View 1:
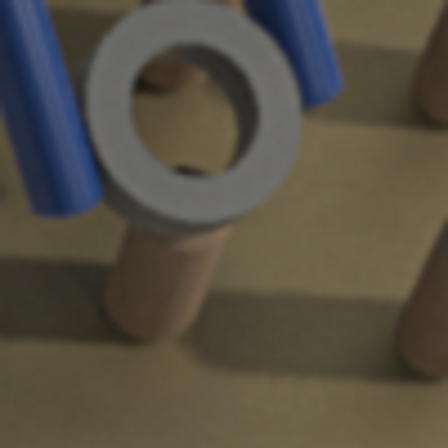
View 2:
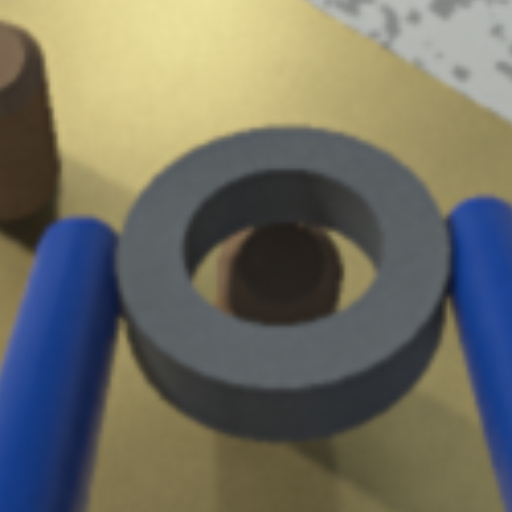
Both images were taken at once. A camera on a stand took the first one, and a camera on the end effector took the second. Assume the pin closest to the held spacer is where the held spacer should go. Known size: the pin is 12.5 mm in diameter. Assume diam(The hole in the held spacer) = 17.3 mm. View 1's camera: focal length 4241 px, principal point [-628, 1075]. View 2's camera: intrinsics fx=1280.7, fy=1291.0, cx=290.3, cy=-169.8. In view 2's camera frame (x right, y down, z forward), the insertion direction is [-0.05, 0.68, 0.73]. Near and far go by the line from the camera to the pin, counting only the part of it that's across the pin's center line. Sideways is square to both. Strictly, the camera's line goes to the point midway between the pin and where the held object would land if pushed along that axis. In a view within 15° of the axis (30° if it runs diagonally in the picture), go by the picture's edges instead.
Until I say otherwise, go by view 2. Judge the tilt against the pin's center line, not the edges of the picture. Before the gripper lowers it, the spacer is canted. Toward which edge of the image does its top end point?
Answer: Left
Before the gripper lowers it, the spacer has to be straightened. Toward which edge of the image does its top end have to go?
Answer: Right
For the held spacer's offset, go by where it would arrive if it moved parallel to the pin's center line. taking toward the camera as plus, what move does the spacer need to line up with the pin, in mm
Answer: -7 mm
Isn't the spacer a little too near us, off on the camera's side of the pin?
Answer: Yes
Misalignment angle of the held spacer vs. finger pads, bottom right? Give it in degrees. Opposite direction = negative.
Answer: 0
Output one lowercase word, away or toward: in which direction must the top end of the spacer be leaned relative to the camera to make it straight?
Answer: toward
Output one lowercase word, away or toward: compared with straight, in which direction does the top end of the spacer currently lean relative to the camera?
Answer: away
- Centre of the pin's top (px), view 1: [187, 201]
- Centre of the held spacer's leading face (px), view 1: [172, 127]
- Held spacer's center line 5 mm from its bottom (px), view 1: [188, 114]
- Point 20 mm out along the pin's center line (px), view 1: [218, 115]
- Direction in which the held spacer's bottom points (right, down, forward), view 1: [-0.21, 0.09, 0.97]
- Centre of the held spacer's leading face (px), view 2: [285, 297]
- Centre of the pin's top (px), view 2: [281, 261]
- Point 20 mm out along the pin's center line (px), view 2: [292, 159]
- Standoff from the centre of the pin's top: 8 mm
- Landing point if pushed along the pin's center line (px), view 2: [281, 331]
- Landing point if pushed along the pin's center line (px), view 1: [161, 159]
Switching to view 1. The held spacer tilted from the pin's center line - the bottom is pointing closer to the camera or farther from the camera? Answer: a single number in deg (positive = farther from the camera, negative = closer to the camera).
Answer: 9
